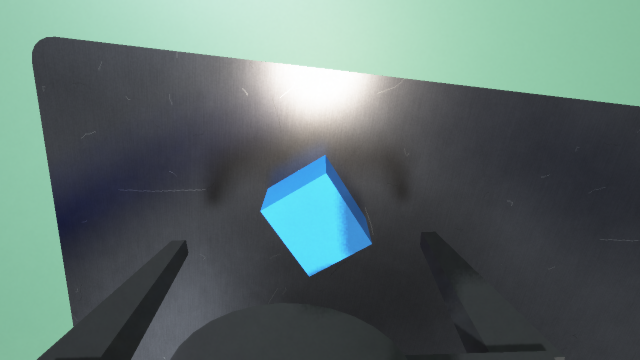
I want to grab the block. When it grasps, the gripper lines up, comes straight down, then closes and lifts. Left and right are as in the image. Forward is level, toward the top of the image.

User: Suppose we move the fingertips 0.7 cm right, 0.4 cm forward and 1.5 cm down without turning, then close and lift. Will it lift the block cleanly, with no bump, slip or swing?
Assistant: Yes.
